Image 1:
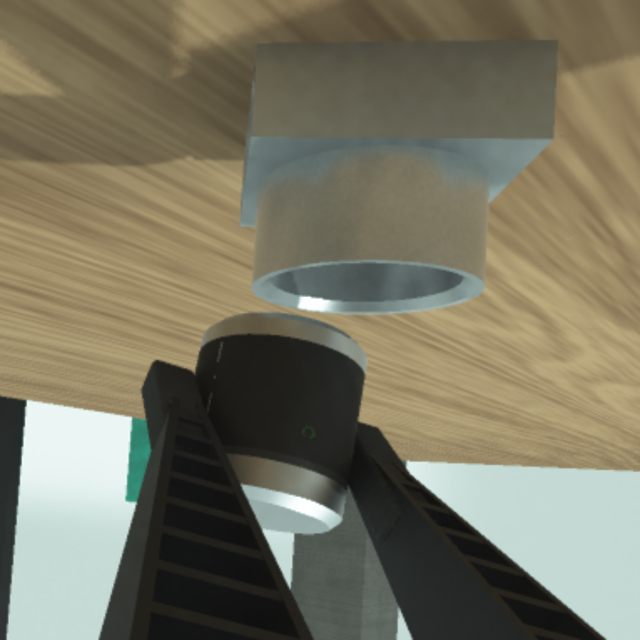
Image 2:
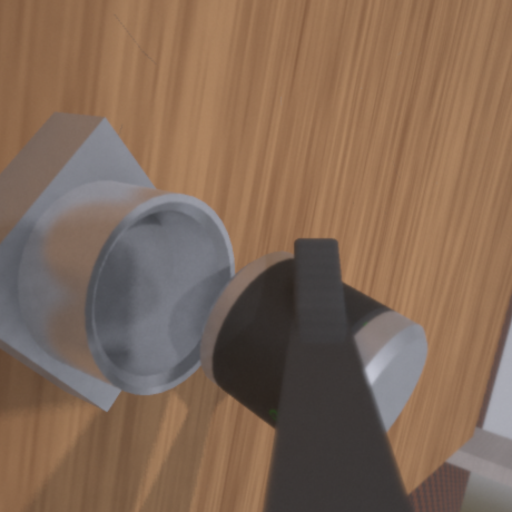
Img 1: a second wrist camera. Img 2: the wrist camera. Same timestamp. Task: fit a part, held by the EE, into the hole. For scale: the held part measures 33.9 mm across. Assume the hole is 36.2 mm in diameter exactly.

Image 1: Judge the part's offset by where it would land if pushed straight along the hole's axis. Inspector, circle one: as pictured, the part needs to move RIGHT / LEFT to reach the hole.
Right

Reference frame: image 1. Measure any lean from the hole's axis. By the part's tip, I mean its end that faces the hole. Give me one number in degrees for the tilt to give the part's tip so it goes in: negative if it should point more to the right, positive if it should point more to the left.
+6°

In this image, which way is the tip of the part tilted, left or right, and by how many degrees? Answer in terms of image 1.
Right, 6 degrees

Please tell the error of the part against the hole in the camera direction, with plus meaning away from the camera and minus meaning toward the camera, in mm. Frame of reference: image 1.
+5.6 mm

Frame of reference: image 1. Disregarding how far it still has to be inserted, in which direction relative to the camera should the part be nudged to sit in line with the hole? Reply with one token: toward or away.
toward

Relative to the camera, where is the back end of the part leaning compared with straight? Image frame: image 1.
Toward the camera

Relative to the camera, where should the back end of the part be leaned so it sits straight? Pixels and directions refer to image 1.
Away from the camera
